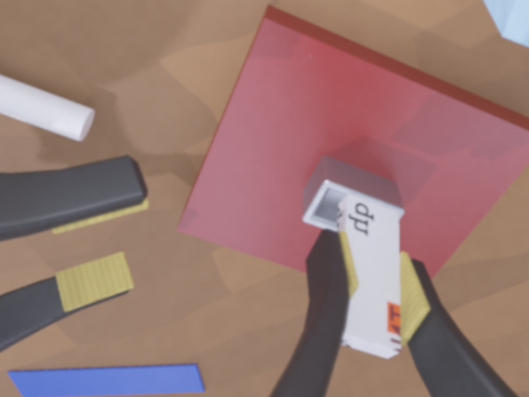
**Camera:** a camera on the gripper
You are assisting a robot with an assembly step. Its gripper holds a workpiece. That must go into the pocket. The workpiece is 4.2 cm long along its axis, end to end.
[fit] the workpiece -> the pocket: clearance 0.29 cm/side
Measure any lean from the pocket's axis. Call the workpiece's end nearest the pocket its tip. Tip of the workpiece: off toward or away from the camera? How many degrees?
Toward, 14°
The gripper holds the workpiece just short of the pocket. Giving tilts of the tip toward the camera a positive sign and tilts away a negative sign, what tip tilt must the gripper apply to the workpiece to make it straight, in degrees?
-14°
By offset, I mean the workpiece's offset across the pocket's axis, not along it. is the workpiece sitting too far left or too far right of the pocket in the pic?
too far right
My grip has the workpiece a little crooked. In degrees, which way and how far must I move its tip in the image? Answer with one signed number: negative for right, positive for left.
10°
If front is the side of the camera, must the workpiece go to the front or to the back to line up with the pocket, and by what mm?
To the back, 8 mm.
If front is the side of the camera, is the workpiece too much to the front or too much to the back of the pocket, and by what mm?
Too much to the front, 8 mm.
